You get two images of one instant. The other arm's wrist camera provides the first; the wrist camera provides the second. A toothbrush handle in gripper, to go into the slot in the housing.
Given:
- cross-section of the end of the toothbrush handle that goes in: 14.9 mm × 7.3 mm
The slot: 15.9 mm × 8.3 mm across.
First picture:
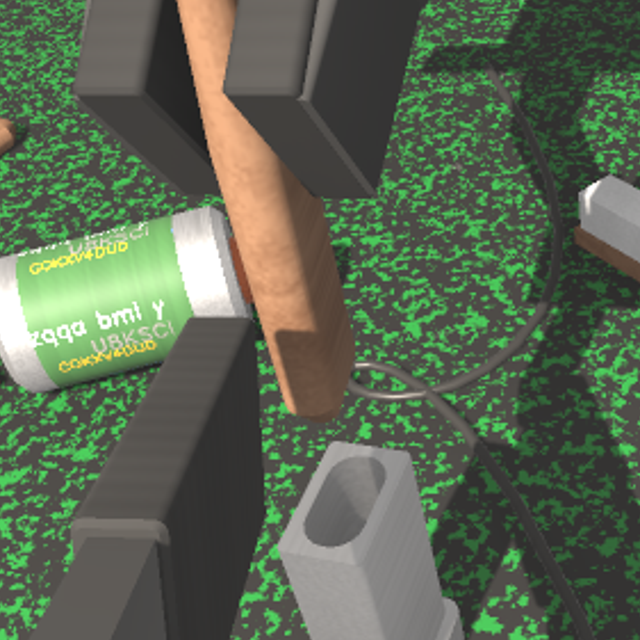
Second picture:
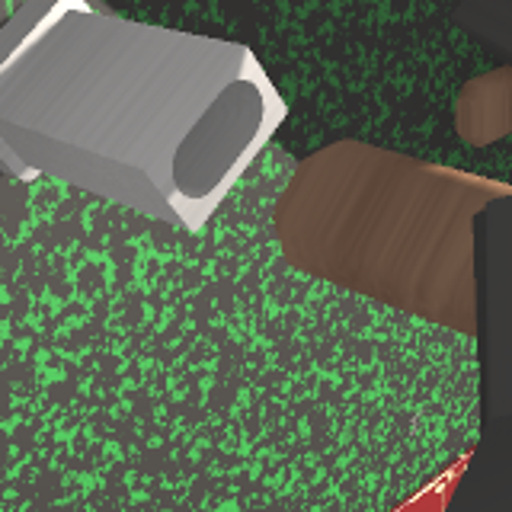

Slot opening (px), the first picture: [345, 499]
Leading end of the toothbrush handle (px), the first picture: [327, 398]
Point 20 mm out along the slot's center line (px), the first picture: [313, 390]
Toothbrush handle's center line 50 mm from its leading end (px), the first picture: [225, 15]
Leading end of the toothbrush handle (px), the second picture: [297, 194]
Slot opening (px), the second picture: [219, 138]
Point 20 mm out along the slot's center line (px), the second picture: [345, 175]
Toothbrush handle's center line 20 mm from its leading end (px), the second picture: [444, 244]
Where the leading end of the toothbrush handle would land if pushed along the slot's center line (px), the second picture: [204, 164]
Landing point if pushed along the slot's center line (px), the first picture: [350, 479]

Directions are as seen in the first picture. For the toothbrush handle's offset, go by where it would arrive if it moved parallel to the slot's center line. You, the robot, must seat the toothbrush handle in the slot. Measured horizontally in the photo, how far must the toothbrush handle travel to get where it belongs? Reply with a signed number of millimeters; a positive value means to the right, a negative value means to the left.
-1.4 mm

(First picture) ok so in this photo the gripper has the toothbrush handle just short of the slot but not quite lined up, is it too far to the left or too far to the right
too far to the right

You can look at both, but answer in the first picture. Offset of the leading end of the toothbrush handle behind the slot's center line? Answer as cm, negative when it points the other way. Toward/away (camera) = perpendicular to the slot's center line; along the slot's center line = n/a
0.33

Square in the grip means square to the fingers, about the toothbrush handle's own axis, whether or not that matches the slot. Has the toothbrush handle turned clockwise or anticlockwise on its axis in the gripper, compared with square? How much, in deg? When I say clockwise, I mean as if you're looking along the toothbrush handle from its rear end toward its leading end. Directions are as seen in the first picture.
Anticlockwise, 6 degrees

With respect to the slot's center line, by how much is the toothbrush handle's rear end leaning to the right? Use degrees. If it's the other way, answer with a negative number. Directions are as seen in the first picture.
1

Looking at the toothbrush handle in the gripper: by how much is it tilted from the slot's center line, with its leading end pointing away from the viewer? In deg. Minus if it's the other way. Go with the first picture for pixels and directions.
-1

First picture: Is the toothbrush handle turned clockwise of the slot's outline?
No.

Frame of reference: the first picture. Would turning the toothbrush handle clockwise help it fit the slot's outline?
Yes.
